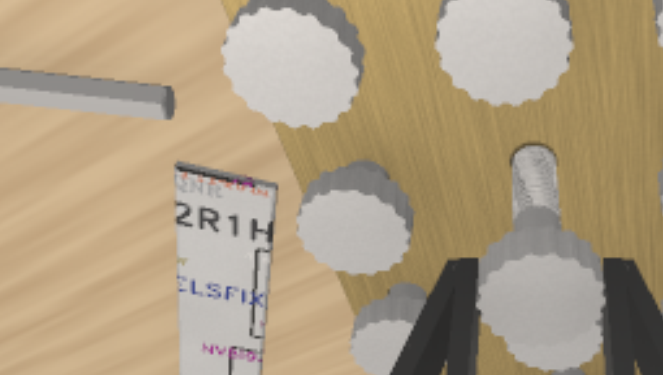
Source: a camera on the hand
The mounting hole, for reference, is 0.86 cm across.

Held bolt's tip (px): (533, 163)
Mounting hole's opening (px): (533, 161)
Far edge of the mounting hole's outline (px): (533, 181)
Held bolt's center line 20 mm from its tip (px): (537, 233)
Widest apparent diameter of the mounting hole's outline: 48 px
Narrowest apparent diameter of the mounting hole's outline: 39 px

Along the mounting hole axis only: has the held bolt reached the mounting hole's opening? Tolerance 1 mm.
Yes
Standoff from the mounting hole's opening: 0 mm
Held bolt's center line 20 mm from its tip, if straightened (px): (533, 237)
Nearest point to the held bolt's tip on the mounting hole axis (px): (533, 163)
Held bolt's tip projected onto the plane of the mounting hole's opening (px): (533, 162)

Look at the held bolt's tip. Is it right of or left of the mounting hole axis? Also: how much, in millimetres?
0 mm

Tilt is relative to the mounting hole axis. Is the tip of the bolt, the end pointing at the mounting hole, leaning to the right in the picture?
No

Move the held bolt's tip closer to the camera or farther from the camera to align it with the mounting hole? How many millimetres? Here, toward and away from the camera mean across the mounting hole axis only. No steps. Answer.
0 mm

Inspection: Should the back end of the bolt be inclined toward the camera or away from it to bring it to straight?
The back end should be inclined 2° away from the camera.
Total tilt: 3 degrees
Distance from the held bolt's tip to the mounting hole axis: 0 mm
